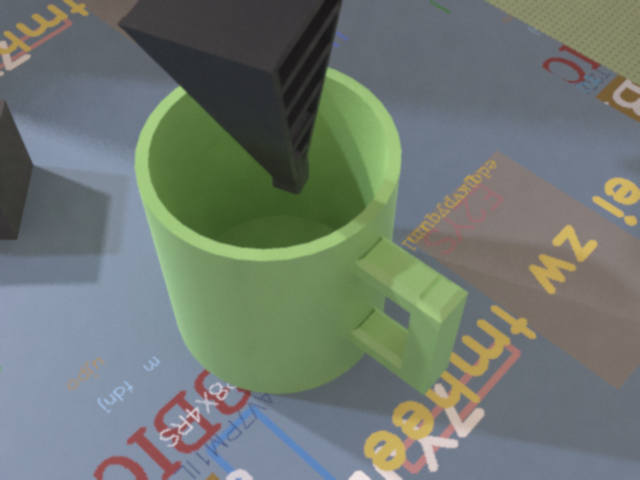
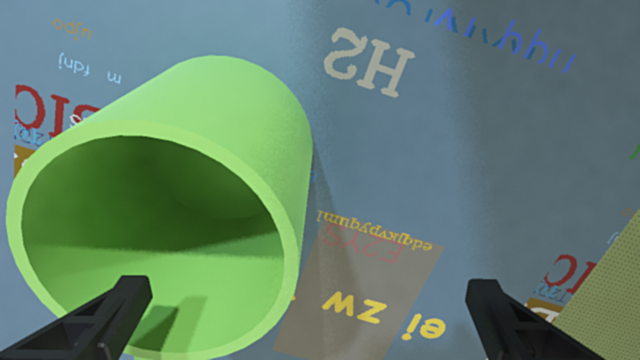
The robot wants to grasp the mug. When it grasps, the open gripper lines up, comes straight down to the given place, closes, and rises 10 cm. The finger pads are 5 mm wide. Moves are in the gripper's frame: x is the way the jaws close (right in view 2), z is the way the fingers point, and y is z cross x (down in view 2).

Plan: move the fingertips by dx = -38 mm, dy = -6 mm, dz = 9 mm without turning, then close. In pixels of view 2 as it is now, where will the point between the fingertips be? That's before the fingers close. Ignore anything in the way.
[168, 249]

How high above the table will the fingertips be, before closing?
67 mm

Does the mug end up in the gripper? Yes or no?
Yes

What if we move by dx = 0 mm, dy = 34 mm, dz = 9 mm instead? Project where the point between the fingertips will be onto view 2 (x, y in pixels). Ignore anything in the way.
[309, 355]

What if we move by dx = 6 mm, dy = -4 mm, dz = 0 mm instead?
[331, 275]
